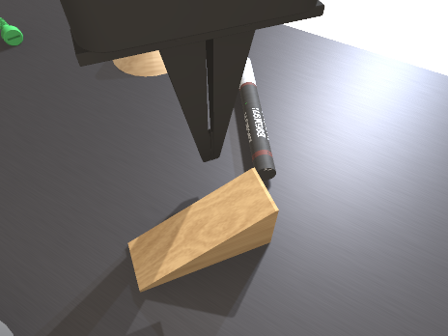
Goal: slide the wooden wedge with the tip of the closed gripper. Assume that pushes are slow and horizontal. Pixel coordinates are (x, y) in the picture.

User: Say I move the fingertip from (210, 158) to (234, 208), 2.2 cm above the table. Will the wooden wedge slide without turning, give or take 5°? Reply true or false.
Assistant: false
